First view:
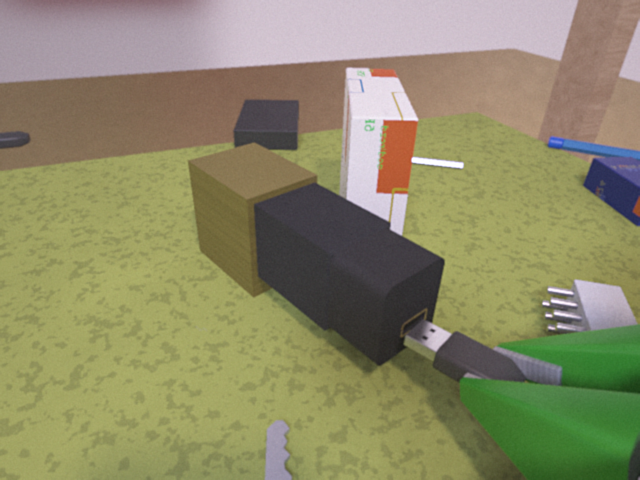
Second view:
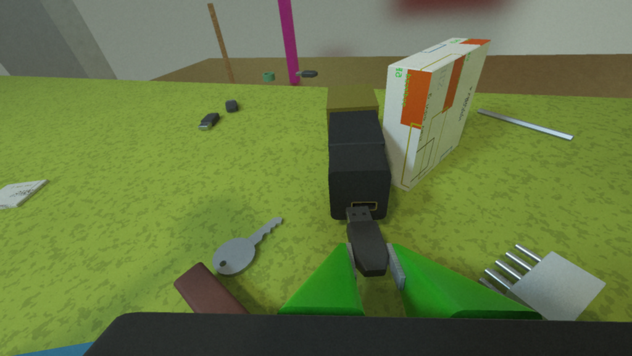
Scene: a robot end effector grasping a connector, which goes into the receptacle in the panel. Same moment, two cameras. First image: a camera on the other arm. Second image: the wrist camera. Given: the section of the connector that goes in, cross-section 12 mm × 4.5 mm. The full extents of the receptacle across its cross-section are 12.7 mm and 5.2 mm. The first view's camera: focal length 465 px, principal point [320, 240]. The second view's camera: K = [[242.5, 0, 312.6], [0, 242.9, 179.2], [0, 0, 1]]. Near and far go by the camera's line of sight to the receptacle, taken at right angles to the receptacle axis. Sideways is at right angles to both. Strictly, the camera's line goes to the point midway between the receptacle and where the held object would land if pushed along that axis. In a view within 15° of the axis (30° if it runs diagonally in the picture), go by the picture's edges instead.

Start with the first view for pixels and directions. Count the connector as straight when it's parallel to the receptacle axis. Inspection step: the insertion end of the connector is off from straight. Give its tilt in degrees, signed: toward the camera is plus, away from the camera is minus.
6°
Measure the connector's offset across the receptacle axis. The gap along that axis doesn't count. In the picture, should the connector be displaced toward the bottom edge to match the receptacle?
No
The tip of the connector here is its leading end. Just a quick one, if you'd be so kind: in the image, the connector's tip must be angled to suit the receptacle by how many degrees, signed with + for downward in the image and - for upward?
-6°
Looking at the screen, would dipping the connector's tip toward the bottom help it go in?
No
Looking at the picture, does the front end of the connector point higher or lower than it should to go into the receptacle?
lower
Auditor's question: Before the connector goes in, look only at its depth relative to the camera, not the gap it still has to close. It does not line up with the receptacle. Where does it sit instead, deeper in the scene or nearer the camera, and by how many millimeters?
Nearer the camera, 3.4 mm
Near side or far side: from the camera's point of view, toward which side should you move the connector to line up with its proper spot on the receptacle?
Far side
